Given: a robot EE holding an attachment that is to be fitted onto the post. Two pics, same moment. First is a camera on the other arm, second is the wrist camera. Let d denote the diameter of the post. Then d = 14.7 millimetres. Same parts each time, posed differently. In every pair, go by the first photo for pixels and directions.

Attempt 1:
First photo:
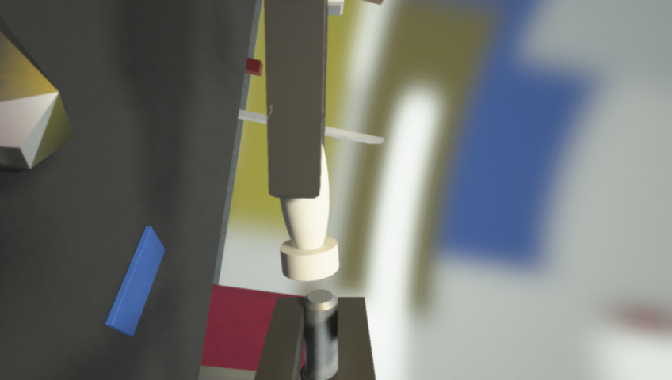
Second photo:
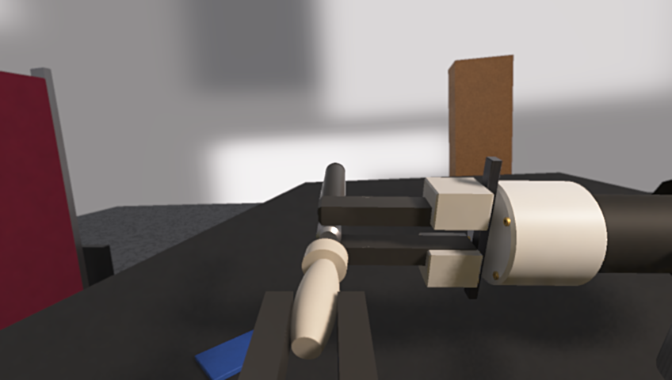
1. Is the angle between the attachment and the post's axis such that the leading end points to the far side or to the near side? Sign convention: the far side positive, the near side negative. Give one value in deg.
-4
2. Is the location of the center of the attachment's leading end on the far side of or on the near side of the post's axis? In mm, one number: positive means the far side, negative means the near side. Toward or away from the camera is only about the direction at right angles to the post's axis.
0.6
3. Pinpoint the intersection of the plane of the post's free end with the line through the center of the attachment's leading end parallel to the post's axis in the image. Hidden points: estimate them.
[311, 295]
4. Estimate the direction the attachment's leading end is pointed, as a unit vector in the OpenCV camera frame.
[0.07, 0.98, 0.19]

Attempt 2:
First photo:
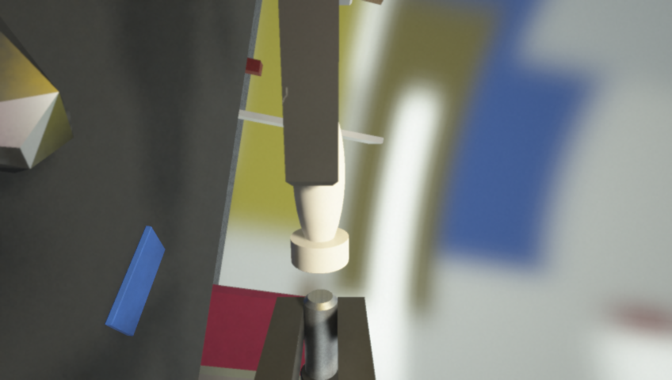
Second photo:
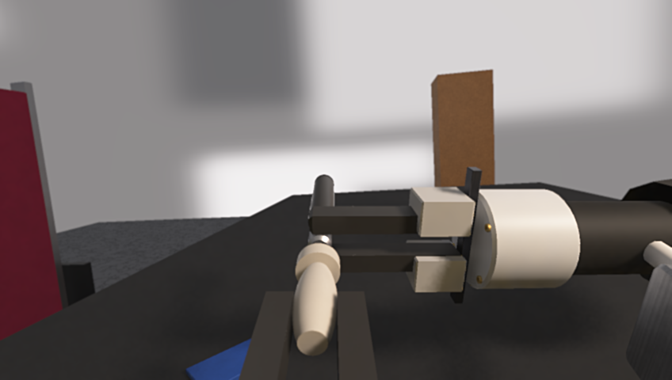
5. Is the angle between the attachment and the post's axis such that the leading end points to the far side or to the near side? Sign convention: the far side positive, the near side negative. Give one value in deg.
0
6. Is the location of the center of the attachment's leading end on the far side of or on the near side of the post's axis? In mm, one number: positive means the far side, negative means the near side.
0.0
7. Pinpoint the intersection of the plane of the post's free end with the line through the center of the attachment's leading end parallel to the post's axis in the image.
[320, 296]
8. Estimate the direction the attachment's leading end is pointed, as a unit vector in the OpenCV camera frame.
[0.00, 0.96, 0.26]

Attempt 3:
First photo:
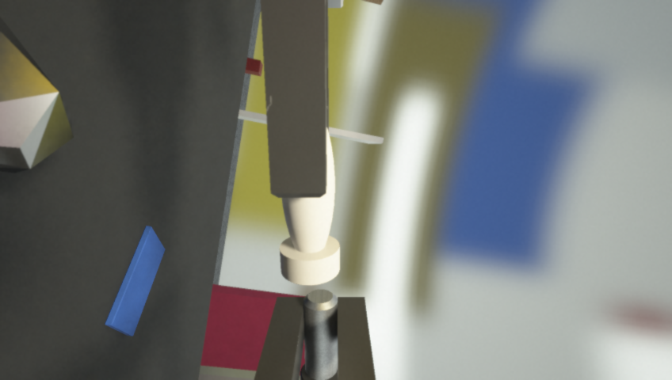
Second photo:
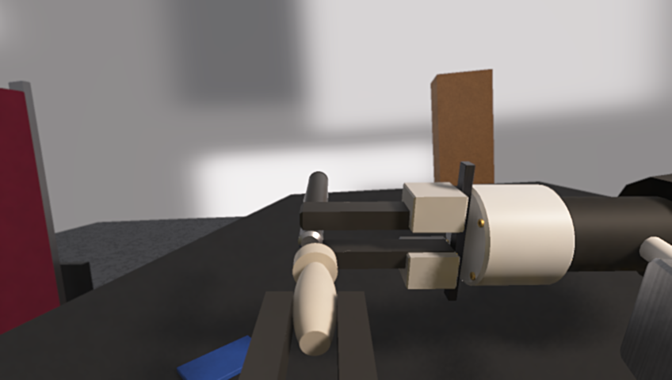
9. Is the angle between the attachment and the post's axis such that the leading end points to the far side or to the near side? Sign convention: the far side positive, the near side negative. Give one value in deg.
3
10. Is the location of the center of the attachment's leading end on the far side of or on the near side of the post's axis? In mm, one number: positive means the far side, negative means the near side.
-3.4
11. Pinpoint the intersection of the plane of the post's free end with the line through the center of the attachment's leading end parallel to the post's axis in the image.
[311, 301]
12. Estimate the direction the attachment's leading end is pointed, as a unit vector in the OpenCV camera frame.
[0.00, 0.95, 0.31]

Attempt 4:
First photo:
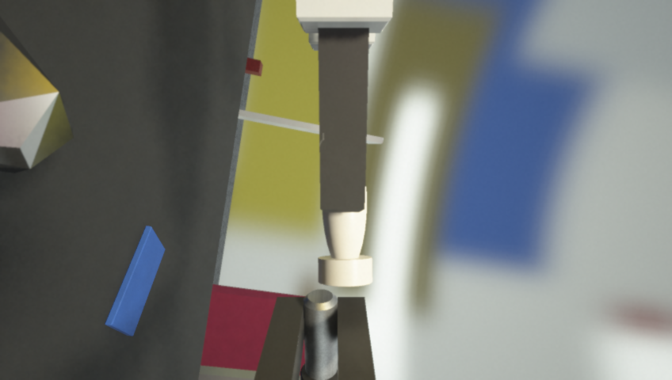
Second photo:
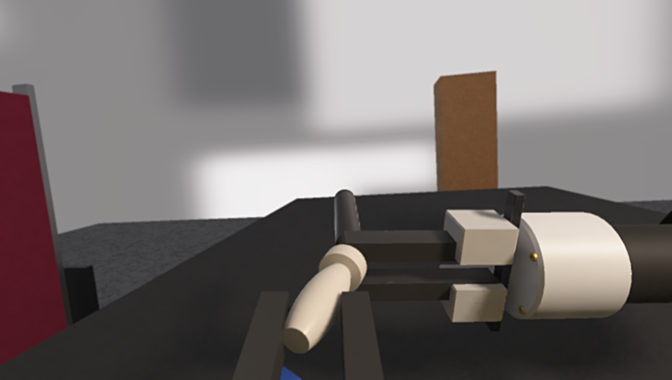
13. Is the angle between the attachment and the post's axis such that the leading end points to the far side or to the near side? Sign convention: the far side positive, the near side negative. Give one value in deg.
-21
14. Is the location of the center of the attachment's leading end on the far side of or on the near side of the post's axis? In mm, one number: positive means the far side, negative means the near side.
4.2
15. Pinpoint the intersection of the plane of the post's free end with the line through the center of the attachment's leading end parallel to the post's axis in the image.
[345, 290]
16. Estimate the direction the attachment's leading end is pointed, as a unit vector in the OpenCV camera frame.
[0.01, 1.00, -0.10]
